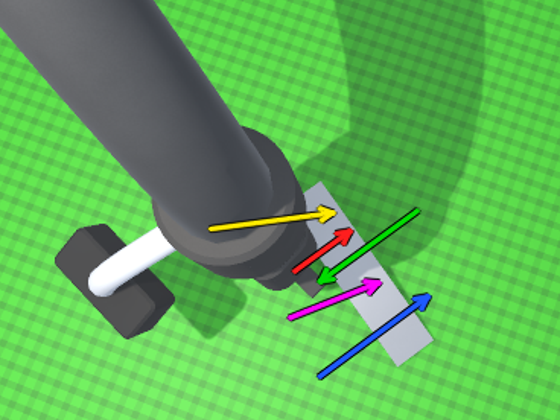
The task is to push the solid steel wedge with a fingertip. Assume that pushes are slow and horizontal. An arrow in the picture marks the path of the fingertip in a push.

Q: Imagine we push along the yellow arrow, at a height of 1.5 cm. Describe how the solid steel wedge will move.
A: It slides, and turns clockwise by about 30° (seen from above).
